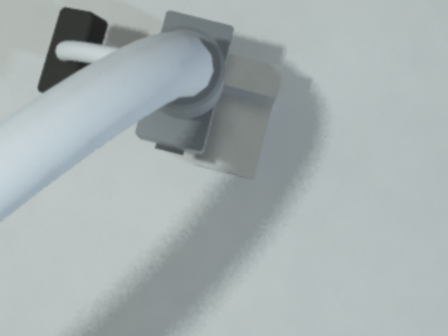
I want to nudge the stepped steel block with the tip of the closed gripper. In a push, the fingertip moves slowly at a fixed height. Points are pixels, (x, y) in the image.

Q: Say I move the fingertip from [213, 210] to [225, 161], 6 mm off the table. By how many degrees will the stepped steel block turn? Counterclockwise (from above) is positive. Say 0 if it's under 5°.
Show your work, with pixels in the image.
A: In the image, it goes mostly up.
The center of mass is at [241, 102].
The push's line passes through the center of mass.
Pushing up, through the center of mass, slides it with almost no turn.
Answer: 0
